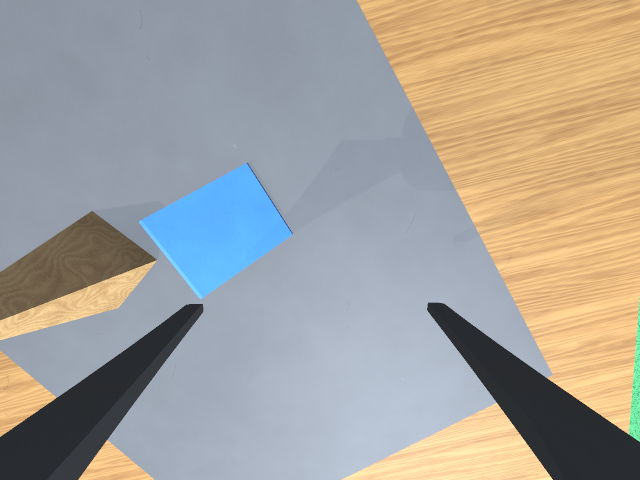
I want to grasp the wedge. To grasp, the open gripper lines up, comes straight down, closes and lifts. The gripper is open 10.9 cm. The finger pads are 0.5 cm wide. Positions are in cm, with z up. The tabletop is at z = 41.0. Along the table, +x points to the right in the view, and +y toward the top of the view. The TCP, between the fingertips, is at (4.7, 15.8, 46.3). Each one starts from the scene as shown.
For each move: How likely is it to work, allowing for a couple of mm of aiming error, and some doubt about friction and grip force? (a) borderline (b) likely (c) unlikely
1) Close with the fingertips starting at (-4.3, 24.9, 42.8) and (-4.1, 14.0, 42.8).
c
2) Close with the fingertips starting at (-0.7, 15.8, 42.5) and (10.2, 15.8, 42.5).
c
